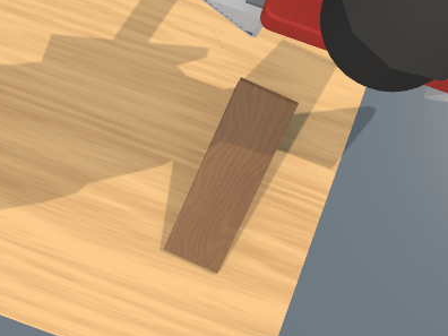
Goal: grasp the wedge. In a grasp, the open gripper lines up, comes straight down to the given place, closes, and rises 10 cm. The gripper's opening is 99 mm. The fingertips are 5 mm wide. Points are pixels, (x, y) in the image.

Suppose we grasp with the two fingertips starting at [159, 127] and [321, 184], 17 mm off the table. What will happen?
It's held firmly, and lifts cleanly.
